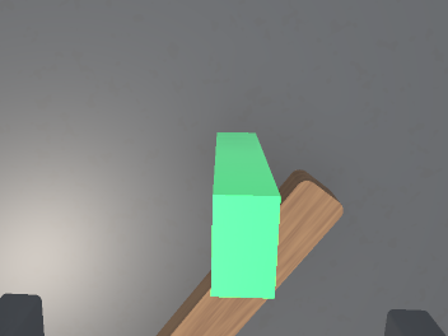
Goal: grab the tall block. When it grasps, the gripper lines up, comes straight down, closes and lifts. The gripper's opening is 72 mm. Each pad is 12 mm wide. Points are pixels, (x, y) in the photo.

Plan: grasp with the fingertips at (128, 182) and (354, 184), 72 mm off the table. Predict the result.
It's held firmly, and lifts cleanly.
